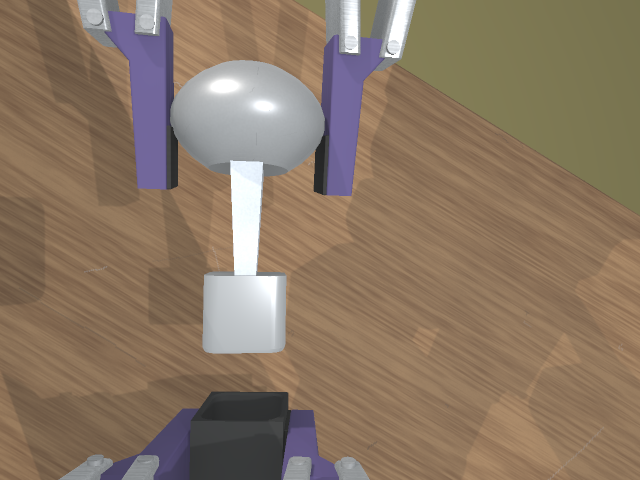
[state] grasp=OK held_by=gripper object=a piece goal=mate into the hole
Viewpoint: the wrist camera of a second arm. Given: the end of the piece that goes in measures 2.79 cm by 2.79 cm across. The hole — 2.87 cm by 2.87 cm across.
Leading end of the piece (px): (245, 344)
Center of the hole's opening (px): (244, 405)
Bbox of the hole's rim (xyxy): [197, 393, 283, 419]
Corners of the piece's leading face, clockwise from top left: (212, 337), (281, 337), (283, 352), (202, 353)
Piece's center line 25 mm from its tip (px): (246, 275)
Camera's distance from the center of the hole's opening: 19.1 cm
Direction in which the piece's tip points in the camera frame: [-0.02, 1.00, -0.02]
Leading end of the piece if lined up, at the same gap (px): (245, 336)
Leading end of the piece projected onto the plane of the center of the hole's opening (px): (244, 419)
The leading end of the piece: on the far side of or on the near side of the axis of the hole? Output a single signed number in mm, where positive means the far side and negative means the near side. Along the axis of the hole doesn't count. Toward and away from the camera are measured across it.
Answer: -14
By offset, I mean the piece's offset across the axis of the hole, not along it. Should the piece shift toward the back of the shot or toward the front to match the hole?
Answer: Toward the back
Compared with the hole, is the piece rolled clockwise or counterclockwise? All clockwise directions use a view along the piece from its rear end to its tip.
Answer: Counterclockwise
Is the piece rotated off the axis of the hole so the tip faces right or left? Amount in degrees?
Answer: 0°
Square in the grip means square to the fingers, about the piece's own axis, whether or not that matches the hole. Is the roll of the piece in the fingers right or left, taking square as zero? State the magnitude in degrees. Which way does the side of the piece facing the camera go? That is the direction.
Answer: 4° left
